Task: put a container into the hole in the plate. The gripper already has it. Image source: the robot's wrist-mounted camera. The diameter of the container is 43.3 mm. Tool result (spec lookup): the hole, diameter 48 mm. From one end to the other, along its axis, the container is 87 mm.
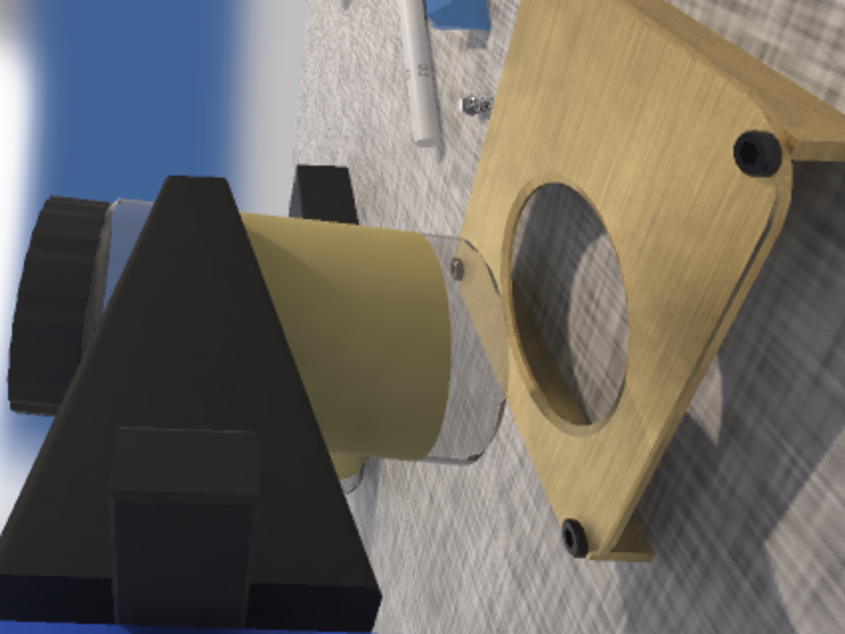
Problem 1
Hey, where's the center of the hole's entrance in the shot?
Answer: (553, 297)
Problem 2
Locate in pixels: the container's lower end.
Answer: (463, 345)
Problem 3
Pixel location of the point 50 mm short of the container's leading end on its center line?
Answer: (219, 319)
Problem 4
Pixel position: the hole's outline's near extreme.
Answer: (620, 295)
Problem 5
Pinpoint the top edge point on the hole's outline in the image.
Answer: (540, 183)
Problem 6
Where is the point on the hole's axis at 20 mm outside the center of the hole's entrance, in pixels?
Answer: (458, 294)
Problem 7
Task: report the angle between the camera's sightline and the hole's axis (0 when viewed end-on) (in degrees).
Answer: 64 degrees
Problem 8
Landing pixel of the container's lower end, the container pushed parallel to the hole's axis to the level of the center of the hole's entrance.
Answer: (562, 349)
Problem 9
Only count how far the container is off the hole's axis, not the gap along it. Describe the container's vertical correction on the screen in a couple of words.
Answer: Move it up
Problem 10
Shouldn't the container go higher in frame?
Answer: Yes
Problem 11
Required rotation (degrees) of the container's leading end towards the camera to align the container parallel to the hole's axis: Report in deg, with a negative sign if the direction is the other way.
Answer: 3
